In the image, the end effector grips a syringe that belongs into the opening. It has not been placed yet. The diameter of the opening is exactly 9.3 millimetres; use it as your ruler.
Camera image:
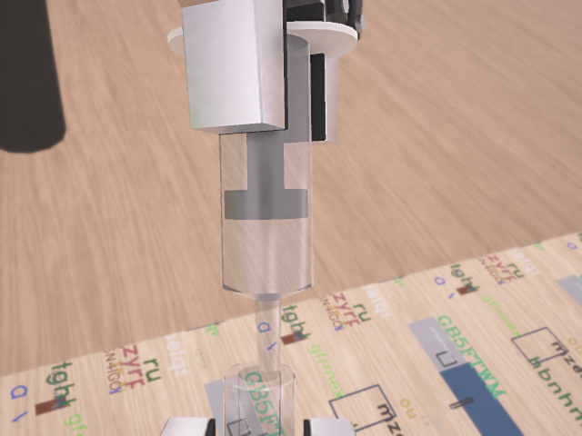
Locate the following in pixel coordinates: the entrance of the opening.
x=259, y=373

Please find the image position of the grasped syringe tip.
x=269, y=367

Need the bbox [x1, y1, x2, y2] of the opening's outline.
[238, 365, 280, 382]

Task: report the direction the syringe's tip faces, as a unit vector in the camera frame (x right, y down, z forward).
[0.02, 1.00, 0.03]

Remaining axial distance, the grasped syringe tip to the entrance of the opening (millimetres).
1.7 mm

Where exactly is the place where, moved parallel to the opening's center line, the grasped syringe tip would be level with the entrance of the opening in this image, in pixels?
x=269, y=375

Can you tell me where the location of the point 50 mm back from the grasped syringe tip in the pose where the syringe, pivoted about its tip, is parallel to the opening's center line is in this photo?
x=269, y=136

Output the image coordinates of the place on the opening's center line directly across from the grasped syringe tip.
x=259, y=366

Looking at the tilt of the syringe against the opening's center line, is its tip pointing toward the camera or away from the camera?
Toward

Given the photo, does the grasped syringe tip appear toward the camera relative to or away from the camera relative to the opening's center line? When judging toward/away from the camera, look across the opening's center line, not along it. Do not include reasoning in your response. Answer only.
Toward

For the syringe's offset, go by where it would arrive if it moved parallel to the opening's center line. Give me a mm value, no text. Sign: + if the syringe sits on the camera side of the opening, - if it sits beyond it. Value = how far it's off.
1.0

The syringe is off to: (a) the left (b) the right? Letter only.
b

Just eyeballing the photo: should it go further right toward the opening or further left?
It should go further left.

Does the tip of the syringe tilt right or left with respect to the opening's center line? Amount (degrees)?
Right, 1.0°
